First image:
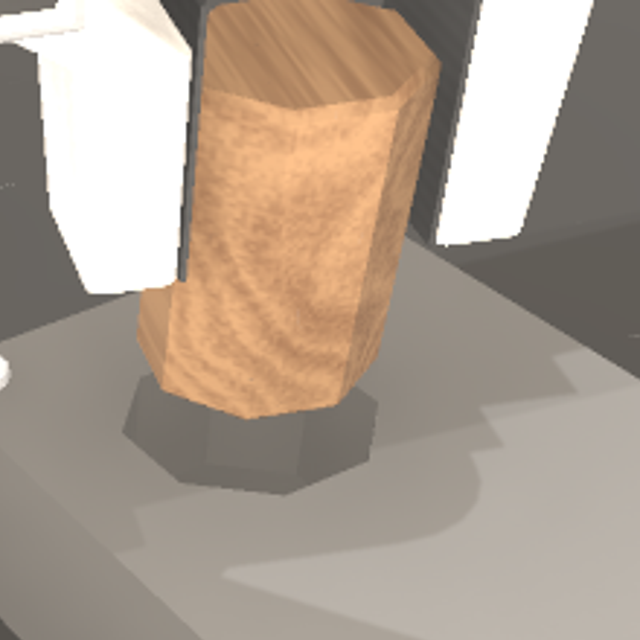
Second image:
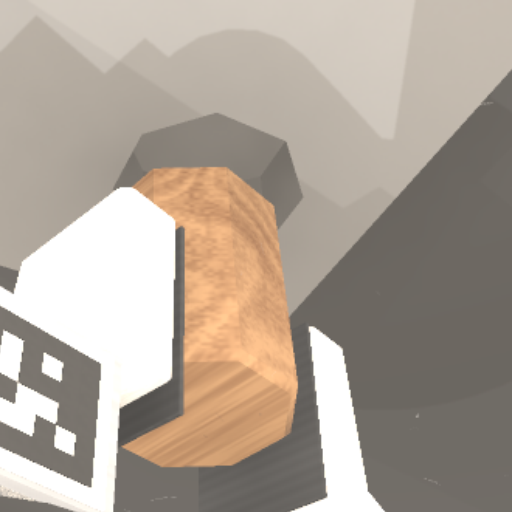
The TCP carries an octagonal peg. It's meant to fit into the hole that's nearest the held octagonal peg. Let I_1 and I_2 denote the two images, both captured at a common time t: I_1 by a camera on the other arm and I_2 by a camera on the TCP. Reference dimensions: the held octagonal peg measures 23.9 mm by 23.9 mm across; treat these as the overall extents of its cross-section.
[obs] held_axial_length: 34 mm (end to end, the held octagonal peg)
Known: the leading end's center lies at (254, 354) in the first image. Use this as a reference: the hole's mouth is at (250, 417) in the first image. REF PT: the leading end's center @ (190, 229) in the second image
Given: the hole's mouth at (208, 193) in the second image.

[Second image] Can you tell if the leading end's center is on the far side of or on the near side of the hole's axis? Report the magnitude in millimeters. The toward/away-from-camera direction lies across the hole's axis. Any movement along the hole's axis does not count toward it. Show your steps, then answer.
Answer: The second image: leading end at (190, 229), hole at (208, 193)
The first image: leading end at (254, 354), hole at (250, 417)
Let g be the gap along the axis, d the offset away from the second image's camera, and s the offset to the right in the second image
s ≈ -2.8 mm
In the second image it looks 5.1 mm out along the axis: 0.66 g + 0.75 d + 0.01 s = 5.1
In the first image it looks -0.5 mm across the axis (right is positive): -0.93 d - 0.36 s = -0.5
Solving: g = 5.9 mm, d = 1.6 mm
=> far side, 1.6 mm

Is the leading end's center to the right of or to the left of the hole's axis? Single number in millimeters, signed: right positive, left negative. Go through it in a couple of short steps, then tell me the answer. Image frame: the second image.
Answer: Leading end at (190, 229), hole at (208, 193)
Gap along the axis ≈ 6.0 mm
Pushed straight in, it lands at (189, 201)
Its miss has a component of 18.8 px left
Scale that way ≈ 6.61 px/mm
Offset = 18.8 / 6.61 = 2.8 mm
=> -2.8

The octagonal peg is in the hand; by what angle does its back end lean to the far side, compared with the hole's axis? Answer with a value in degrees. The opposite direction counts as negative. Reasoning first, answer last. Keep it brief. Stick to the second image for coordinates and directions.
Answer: If it were straight, the octagonal peg would be seen about 44° from end-on
It's seen about 42° from end-on
Its back end leans 44 - 42 = 2° to the near side, so its leading end points to the far side
=> -2

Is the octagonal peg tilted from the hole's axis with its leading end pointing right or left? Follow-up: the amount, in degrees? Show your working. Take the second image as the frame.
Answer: Leading end at (190, 229)
30 mm back along its center line: (196, 390)
If it were straight, that would be at (191, 395)
The difference has a component of 4.8 px right
At about 7.95 px/mm, that's 4.8 / 7.95 = 0.6 mm
Its back end leans asin(0.6 / 30) = 1° that way, so its leading end points left
=> left, 1 degree
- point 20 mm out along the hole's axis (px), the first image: (271, 254)
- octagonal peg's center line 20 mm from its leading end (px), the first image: (280, 187)
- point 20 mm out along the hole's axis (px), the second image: (211, 291)
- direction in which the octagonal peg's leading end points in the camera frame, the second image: [-0.03, -0.78, 0.62]
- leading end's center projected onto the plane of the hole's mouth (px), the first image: (248, 400)
